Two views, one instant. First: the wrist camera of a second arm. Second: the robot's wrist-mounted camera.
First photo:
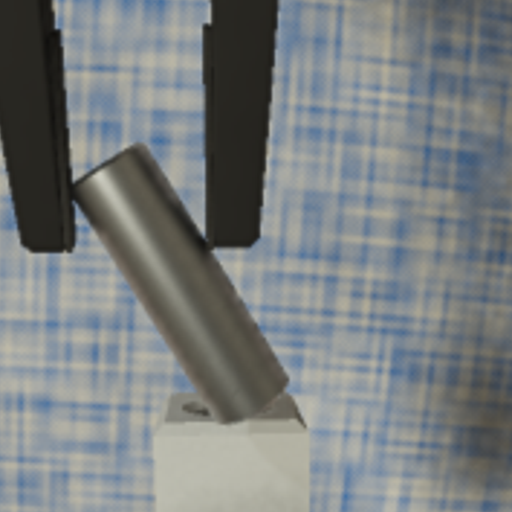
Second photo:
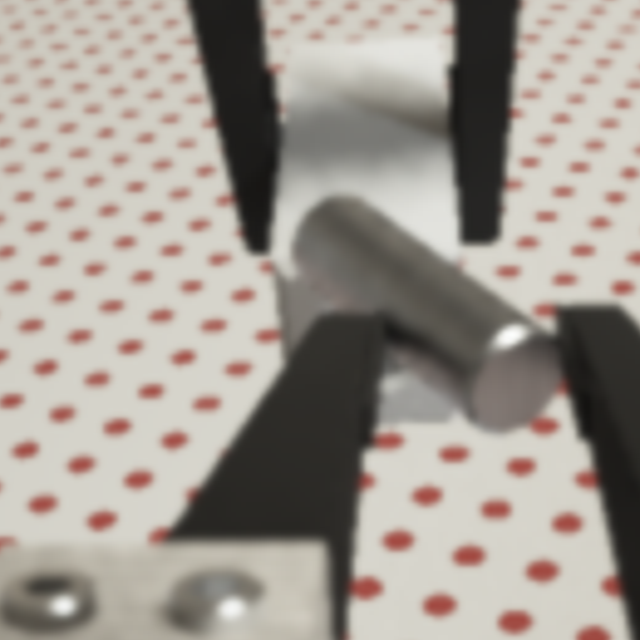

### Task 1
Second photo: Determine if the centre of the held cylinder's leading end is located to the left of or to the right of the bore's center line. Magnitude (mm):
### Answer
4.4 mm left
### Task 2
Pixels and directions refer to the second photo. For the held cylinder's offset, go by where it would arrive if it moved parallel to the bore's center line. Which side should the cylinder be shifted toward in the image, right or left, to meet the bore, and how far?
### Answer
Right, 4.4 mm
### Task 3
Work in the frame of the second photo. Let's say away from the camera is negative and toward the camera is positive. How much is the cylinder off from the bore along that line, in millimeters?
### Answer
+17.0 mm
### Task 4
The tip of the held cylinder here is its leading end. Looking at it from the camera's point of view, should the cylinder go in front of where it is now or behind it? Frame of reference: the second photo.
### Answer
behind
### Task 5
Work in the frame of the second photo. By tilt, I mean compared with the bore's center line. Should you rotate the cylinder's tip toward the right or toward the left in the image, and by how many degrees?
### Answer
Toward the right, 29°
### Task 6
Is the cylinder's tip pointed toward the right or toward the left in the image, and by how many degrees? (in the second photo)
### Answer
Toward the left, 29°
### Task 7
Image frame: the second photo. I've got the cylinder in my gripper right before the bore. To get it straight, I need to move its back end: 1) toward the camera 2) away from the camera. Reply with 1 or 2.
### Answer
2
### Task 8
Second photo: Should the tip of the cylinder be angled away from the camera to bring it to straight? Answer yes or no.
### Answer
no
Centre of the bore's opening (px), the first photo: (228, 406)
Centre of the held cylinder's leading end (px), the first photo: (254, 403)
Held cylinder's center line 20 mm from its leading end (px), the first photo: (171, 269)
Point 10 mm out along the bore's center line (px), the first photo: (226, 338)
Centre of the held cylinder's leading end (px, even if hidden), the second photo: (333, 239)
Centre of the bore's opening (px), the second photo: (372, 346)
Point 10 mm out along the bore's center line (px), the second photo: (372, 401)
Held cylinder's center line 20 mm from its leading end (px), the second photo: (430, 315)
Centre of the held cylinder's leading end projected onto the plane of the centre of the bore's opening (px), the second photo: (334, 220)
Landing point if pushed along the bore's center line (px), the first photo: (255, 432)
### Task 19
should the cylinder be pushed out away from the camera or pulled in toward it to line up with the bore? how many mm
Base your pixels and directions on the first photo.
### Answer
pushed out away from the camera, 17.2 mm
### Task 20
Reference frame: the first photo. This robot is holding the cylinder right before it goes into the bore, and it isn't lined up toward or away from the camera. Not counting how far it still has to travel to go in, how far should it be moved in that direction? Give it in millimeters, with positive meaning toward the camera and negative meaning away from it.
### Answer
-17.2 mm
